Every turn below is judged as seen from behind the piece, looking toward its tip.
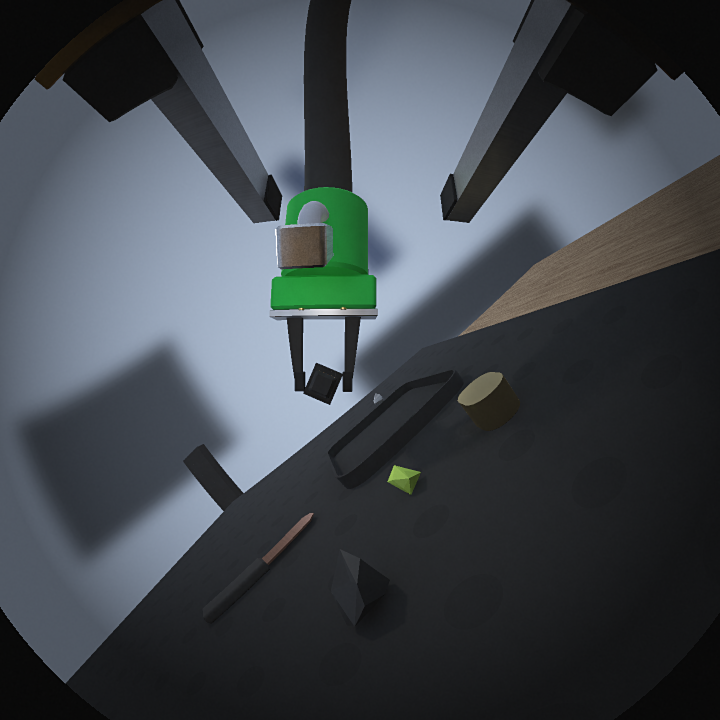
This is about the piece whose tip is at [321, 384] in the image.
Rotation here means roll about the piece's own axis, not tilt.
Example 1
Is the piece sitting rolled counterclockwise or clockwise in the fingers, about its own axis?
counterclockwise

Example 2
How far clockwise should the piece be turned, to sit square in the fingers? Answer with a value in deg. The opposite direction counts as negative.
23
